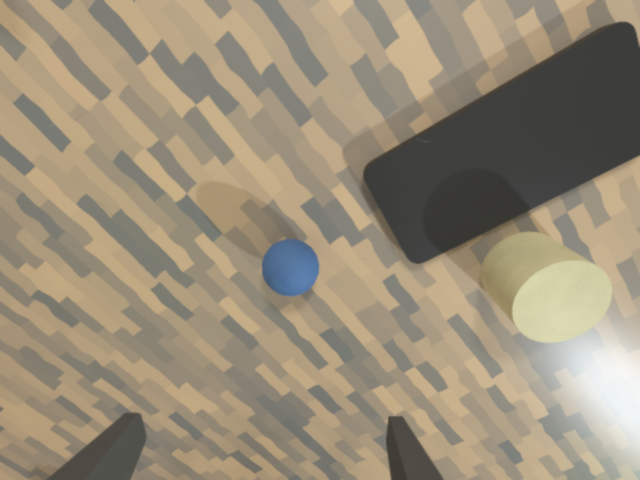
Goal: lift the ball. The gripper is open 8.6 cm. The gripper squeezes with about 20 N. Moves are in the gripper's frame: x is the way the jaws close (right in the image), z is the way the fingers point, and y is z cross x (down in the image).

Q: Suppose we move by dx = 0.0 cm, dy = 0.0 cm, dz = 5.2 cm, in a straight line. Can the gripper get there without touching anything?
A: Yes

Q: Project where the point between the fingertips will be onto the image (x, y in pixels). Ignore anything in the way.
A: [281, 334]

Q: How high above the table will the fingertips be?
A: 5.4 cm

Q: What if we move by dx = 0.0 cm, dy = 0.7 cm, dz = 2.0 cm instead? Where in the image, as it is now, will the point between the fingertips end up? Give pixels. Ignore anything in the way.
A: [273, 396]

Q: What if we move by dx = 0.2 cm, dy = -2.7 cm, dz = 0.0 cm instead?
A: [266, 366]

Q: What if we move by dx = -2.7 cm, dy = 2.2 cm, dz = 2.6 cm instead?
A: [217, 409]

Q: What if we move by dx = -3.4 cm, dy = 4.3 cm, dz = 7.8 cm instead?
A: [233, 365]

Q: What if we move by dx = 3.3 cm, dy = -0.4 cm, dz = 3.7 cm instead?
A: [350, 347]

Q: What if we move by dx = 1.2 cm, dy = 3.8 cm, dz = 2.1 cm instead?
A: [302, 447]

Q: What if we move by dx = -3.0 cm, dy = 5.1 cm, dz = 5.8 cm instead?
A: [233, 401]
